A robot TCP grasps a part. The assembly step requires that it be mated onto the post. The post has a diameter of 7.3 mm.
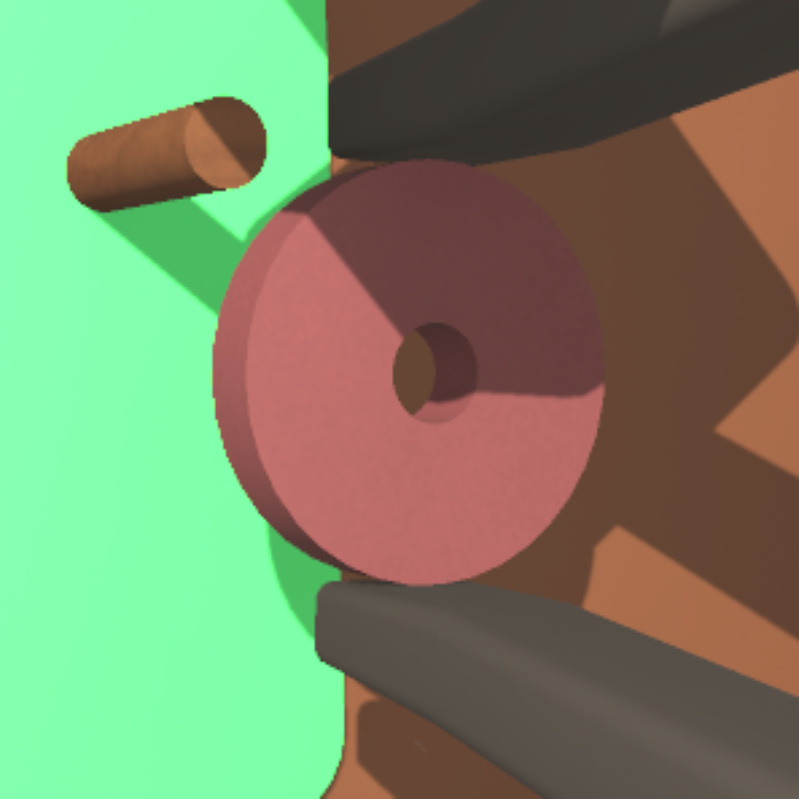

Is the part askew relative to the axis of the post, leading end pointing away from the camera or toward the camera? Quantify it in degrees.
0°
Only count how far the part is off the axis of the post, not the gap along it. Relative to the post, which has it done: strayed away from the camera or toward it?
away
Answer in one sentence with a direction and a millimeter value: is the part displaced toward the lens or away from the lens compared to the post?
It is displaced 13.5 mm away from the lens.
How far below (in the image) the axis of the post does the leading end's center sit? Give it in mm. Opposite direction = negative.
+19.8
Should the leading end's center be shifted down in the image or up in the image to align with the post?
up
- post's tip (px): (226, 142)
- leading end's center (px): (394, 372)
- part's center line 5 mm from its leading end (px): (426, 373)
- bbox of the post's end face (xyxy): [184, 95, 267, 188]
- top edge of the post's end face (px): (222, 95)
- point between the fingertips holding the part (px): (394, 372)
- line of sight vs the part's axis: 32°
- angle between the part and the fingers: 0°
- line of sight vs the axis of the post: 27°
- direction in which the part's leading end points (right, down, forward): [-0.47, -0.04, 0.88]
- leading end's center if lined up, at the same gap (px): (227, 142)
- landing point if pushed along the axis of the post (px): (393, 372)
